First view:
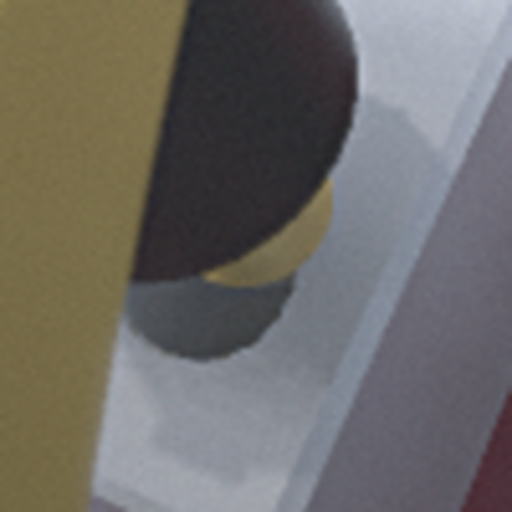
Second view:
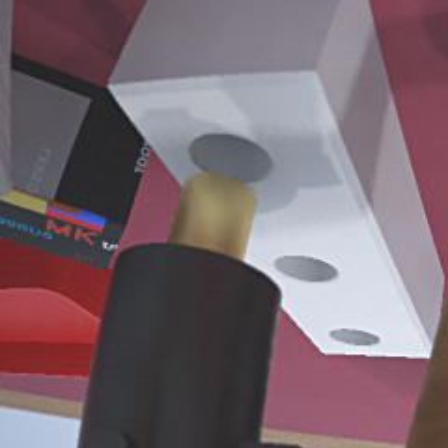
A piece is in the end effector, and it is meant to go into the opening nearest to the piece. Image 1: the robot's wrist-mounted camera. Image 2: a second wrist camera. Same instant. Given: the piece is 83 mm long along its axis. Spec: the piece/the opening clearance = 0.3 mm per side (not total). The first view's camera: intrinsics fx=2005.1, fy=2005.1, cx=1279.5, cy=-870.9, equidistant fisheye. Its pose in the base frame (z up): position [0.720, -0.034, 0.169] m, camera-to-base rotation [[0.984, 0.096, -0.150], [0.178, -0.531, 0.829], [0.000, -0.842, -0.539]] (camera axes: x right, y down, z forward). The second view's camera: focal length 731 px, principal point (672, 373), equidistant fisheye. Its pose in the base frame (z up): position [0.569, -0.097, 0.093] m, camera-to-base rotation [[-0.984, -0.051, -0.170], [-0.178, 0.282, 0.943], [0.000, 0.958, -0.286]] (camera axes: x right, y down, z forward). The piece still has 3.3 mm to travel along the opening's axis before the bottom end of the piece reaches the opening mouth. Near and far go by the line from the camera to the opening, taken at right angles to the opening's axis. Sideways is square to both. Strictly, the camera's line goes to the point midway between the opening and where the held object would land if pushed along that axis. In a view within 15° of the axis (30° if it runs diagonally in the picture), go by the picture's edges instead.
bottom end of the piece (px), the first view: (252, 210)
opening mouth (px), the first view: (204, 273)
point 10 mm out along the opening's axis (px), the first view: (153, 215)
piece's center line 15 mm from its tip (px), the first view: (177, 114)
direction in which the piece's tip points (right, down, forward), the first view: [0.00, 0.84, 0.54]
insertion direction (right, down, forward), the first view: [0.00, 0.84, 0.54]
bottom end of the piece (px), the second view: (220, 192)
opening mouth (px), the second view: (230, 159)
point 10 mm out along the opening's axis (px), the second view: (216, 210)
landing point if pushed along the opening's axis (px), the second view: (225, 176)
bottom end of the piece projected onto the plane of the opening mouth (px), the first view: (268, 229)

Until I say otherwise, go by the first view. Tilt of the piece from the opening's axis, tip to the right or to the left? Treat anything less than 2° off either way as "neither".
neither

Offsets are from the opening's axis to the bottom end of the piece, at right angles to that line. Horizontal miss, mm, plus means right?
7 mm

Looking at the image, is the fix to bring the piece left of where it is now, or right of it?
The fix is to bring it left.
